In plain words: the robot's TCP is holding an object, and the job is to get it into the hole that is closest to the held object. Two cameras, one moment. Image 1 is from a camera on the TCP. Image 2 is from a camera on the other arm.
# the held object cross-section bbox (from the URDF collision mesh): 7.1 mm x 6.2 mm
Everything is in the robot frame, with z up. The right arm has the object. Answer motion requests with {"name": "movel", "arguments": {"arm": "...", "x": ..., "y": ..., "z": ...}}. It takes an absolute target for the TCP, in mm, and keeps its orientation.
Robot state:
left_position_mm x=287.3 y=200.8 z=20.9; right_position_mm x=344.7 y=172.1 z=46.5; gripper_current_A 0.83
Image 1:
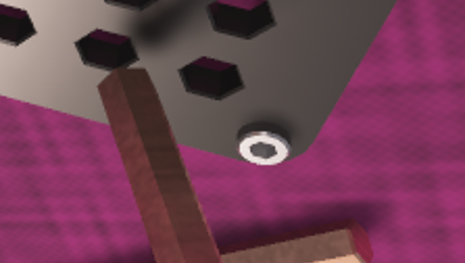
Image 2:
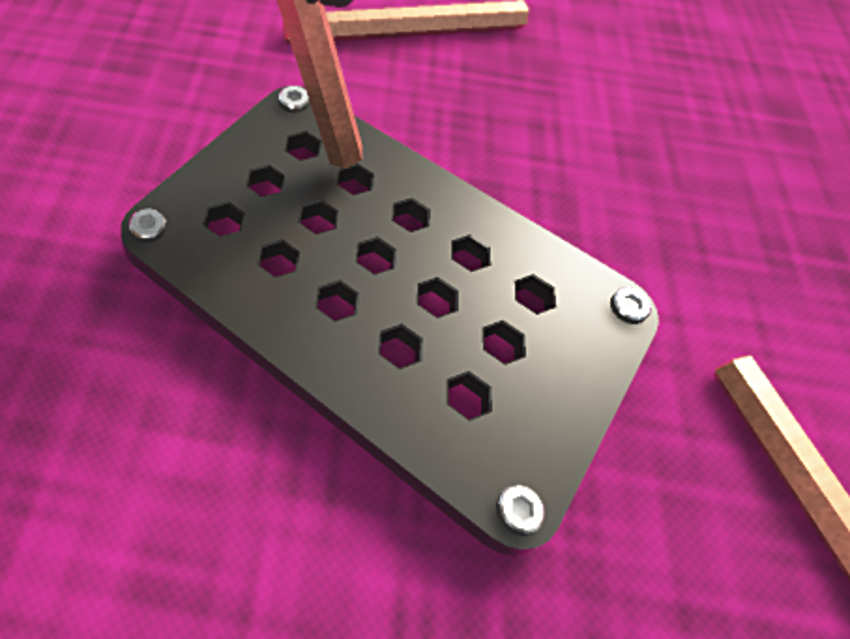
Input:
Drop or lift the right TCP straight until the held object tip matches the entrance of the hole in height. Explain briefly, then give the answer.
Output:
Now at x=344.7 y=172.1 z=46.5
Move by x=0.0 y=0.0 z=-4.3
x: 344.7 + 0.0 = 344.7
y: 172.1 + 0.0 = 172.1
z: 46.5 - 4.3 = 42.2
So: {"name": "movel", "arguments": {"arm": "right", "x": 344.7, "y": 172.1, "z": 42.2}}
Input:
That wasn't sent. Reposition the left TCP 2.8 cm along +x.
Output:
{"name": "movel", "arguments": {"arm": "left", "x": 315.3, "y": 200.8, "z": 20.9}}
